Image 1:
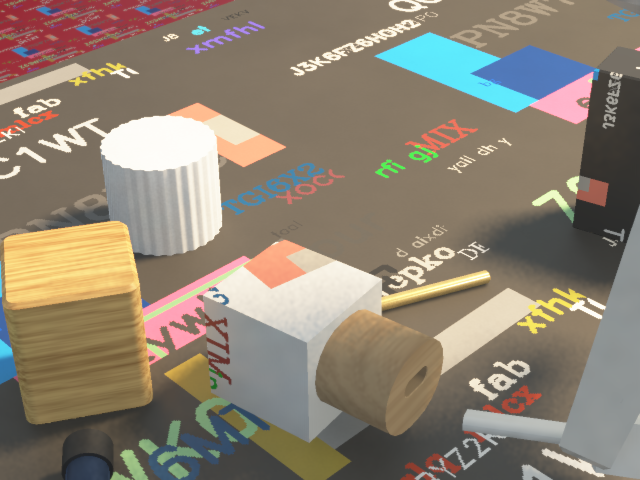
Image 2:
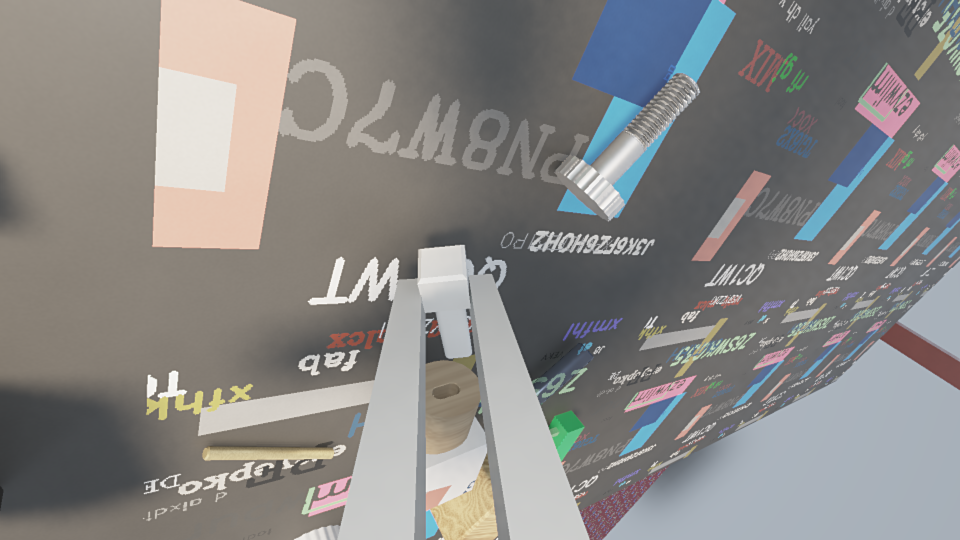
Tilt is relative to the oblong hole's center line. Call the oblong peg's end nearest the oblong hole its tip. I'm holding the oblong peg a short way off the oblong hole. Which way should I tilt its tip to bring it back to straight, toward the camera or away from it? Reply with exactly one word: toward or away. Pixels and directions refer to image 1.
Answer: away

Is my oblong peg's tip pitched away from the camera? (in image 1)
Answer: No.

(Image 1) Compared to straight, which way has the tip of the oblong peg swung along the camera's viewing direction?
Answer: Toward the camera

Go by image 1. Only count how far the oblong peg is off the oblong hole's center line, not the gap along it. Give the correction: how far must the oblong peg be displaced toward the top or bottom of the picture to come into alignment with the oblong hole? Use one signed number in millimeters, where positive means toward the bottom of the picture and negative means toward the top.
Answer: -3.5 mm

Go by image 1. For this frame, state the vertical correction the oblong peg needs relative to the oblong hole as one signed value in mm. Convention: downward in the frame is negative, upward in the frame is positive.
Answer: +3.5 mm

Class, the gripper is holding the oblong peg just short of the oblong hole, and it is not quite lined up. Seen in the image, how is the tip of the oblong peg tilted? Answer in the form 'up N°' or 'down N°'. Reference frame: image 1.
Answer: down 17°
